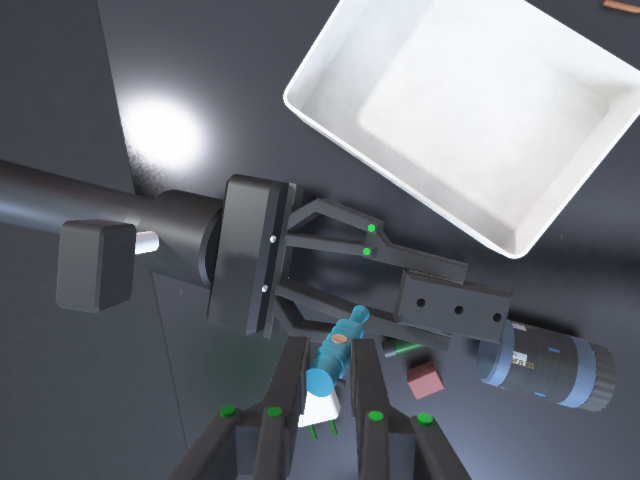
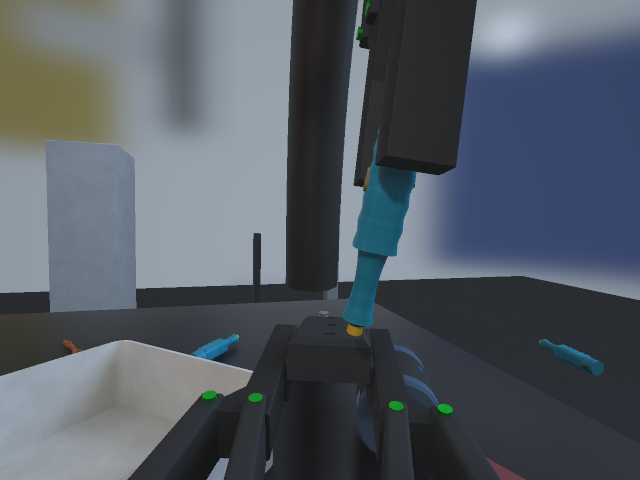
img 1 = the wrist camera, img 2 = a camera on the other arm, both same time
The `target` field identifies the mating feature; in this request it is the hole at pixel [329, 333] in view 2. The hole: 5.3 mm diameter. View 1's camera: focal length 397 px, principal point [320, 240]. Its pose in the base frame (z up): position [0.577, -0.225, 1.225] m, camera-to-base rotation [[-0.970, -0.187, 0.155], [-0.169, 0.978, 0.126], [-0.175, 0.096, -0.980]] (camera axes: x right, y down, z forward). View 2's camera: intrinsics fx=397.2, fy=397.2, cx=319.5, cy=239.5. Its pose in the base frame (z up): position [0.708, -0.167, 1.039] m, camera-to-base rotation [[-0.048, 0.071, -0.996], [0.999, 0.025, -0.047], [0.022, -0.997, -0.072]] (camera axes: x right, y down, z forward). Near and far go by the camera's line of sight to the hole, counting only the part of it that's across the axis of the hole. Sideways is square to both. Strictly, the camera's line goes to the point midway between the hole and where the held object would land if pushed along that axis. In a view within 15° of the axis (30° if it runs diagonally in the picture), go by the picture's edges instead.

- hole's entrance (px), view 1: [421, 302]
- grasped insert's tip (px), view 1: [362, 309]
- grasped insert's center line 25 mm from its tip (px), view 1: [351, 329]
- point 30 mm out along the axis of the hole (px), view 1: [432, 319]
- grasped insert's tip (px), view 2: [353, 332]
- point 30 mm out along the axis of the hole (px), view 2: [331, 260]
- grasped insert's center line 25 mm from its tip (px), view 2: [371, 259]
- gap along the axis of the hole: 6.8 mm
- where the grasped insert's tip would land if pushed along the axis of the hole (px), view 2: [353, 354]
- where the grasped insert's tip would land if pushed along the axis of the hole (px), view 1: [362, 306]

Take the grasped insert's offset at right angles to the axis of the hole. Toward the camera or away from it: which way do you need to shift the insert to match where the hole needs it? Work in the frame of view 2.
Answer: Away

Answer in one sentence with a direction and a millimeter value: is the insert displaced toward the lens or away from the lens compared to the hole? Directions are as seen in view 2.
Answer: It is displaced 33.4 mm toward the lens.

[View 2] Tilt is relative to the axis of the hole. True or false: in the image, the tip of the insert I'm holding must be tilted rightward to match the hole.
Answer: True

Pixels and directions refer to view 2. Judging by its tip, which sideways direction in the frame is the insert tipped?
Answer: Left

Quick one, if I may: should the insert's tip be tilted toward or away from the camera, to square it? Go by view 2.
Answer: Toward

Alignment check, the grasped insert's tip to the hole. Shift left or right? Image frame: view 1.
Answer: right

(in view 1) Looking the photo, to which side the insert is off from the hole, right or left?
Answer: Left
